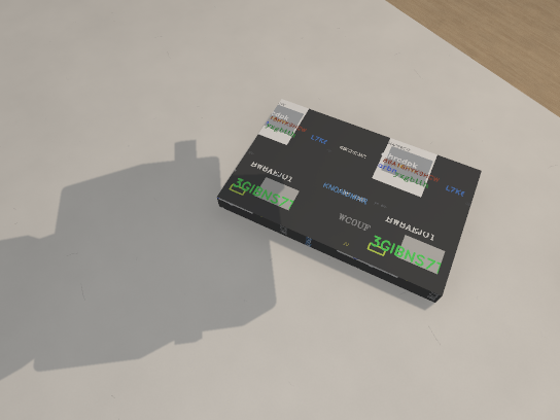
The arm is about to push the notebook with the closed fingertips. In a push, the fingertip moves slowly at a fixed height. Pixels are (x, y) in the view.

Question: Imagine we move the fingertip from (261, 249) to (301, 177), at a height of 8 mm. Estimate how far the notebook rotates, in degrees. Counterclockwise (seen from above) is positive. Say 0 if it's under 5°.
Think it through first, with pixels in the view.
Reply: In the view, it goes mostly up.
The center of mass is at (349, 188).
The push's line passes left of the center of mass.
Pushing up, left of the center of mass, turns it clockwise.
Answer: -23
